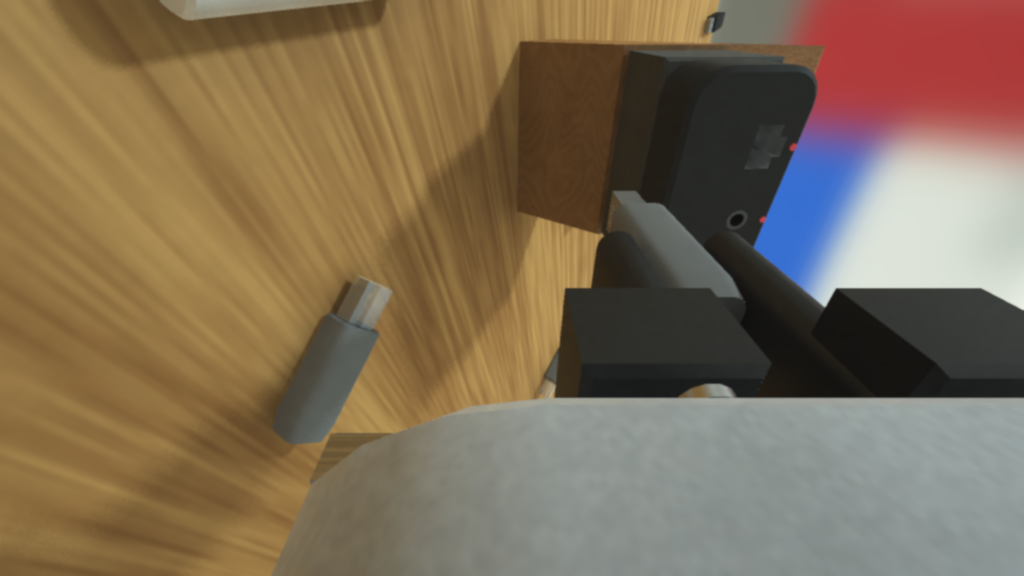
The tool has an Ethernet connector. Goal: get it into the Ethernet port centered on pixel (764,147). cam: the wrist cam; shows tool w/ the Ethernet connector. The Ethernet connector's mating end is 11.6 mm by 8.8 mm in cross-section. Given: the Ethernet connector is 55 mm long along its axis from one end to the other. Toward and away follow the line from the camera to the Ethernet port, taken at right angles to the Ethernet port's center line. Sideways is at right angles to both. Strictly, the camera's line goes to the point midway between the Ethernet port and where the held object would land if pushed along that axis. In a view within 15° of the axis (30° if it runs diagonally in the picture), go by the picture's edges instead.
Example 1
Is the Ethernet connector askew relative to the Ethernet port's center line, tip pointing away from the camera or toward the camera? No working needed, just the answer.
away
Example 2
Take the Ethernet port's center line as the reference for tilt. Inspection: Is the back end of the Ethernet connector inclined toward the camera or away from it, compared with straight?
The back end is inclined 4° toward the camera.
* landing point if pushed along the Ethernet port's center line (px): (613, 201)
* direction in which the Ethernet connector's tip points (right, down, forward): [0.00, -0.54, 0.84]
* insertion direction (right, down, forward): [-0.07, -0.57, 0.82]
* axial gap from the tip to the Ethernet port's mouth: 7 mm
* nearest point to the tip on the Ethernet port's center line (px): (779, 154)
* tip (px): (620, 210)
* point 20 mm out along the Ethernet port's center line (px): (814, 169)
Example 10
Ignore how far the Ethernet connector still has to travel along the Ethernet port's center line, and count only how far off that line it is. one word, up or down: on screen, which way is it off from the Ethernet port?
down
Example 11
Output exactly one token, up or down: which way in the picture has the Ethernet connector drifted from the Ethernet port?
down
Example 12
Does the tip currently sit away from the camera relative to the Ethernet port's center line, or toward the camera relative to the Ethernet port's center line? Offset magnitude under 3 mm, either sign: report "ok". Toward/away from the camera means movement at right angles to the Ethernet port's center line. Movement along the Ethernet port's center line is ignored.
toward
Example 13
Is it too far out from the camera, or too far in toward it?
Too far in toward the camera, 27 mm.
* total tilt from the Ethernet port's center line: 4 degrees
